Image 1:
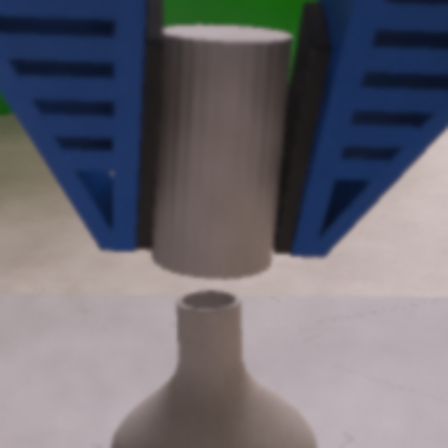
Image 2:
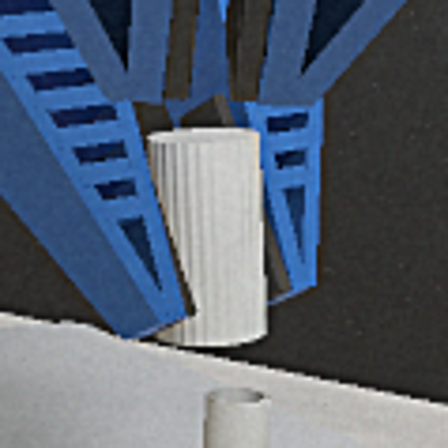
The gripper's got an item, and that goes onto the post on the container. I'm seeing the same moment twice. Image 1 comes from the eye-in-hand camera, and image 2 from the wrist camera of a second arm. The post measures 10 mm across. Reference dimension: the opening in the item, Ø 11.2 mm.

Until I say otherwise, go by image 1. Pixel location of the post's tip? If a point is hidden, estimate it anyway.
(208, 299)

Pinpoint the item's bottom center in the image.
(211, 259)

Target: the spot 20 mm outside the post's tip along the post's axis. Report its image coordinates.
(204, 169)

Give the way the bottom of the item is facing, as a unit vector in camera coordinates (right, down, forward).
[-0.04, 0.91, 0.40]

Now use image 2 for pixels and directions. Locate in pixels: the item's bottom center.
(211, 332)

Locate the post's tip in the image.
(237, 395)

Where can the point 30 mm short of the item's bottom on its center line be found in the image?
(203, 141)

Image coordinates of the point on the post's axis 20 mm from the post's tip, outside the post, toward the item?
(243, 266)

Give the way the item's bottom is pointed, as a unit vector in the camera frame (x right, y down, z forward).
[0.05, 0.98, 0.20]

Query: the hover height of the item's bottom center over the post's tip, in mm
8.6 mm

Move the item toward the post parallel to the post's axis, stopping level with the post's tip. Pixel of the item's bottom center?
(209, 386)

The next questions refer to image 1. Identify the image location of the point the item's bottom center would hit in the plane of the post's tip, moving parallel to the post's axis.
(212, 315)

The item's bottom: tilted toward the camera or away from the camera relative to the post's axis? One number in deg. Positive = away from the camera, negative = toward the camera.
0.7

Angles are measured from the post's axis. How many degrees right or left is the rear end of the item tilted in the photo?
5.1° right.

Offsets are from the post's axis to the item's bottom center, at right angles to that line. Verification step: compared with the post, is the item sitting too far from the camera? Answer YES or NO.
NO
